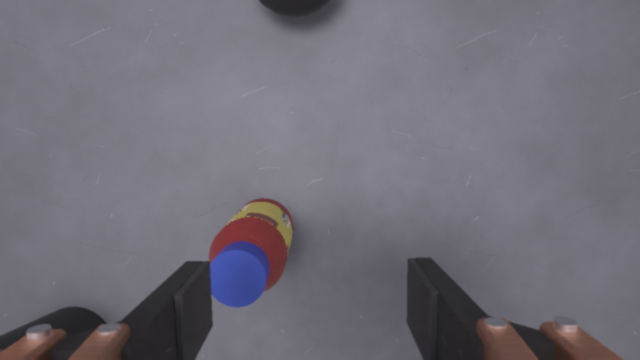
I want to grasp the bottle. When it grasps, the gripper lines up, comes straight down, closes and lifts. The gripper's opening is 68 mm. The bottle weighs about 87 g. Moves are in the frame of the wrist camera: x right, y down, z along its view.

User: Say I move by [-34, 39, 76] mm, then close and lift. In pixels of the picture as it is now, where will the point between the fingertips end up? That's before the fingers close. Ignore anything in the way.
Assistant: [248, 330]

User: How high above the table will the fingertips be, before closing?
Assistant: 86 mm

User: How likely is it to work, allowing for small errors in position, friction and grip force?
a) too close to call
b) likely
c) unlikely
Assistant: c

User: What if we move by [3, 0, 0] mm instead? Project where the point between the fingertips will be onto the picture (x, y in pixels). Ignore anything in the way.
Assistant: [317, 291]

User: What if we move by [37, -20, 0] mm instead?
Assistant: [415, 234]

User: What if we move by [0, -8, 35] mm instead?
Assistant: [311, 251]
